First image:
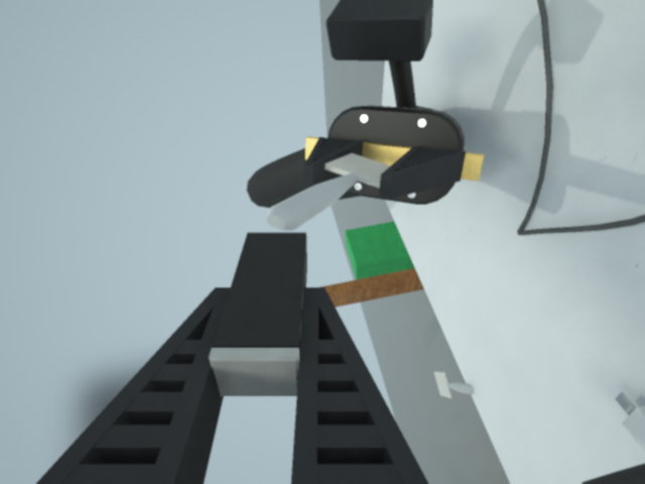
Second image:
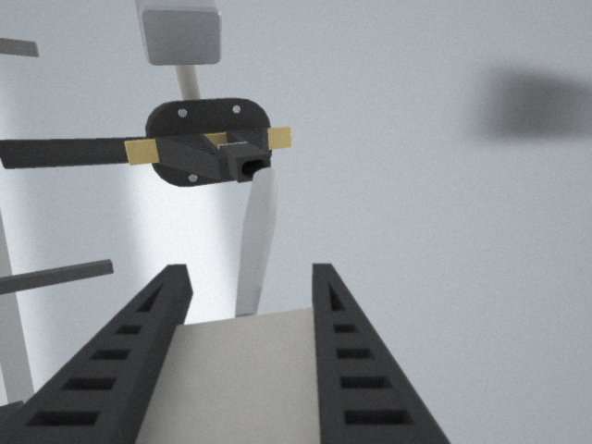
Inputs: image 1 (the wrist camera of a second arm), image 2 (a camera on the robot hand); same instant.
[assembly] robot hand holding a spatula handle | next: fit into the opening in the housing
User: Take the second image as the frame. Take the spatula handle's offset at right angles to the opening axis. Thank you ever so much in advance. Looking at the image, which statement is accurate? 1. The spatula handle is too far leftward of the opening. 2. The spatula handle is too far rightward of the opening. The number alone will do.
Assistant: 2

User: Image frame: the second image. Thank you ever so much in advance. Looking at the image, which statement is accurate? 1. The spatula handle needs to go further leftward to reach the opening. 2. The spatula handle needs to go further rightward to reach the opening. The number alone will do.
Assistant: 1

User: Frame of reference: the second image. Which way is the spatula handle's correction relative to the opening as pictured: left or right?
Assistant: Left

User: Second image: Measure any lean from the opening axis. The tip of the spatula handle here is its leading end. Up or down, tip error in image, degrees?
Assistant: Up 13.1°

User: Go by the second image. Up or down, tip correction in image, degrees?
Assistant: Down 13.1°

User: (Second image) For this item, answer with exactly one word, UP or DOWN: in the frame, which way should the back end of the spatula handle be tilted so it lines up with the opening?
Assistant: UP

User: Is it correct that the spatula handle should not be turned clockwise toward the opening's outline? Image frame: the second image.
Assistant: No

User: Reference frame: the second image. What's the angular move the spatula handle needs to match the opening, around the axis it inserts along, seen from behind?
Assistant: 11.3 degrees clockwise

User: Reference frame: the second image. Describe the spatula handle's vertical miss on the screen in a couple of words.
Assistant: Too far up

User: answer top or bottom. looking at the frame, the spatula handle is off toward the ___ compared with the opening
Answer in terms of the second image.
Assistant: top

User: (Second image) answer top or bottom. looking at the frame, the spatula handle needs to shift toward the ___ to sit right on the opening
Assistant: bottom

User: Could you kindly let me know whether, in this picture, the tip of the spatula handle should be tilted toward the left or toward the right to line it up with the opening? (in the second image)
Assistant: The tip should be tilted toward the left.

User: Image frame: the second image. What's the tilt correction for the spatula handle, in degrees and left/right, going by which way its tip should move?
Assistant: 22.0° left

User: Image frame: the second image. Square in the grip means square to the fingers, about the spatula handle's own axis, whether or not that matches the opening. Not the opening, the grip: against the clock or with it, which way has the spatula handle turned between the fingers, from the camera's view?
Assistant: against

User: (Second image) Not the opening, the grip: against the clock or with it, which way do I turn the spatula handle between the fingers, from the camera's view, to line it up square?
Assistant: with
